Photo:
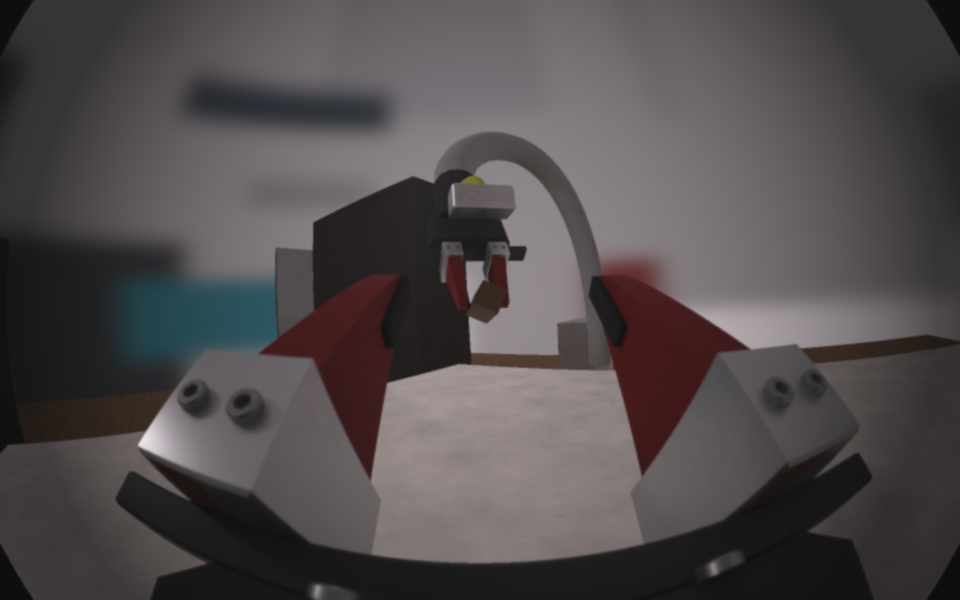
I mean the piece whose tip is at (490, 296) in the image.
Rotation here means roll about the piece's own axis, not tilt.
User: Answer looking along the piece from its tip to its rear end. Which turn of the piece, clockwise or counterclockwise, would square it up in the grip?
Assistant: counterclockwise
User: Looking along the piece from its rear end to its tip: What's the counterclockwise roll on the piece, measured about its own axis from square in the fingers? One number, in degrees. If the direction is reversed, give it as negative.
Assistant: 26.7
